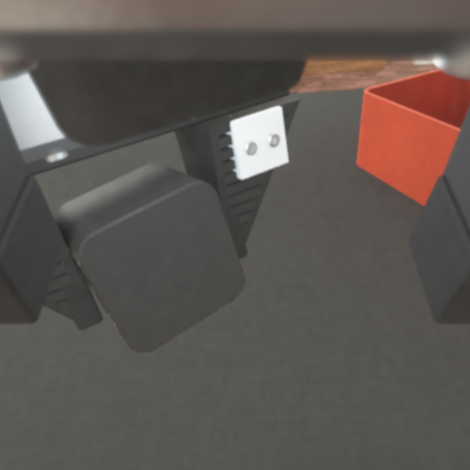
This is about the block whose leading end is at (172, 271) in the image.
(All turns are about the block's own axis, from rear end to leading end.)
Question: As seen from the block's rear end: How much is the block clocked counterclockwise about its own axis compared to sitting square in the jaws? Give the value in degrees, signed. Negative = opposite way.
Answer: -6

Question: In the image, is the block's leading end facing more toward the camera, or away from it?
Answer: Toward

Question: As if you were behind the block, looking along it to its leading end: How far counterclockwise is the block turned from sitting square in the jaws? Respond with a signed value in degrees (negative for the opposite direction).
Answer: -6

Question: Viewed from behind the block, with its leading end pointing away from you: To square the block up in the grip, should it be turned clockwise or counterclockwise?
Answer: Counterclockwise
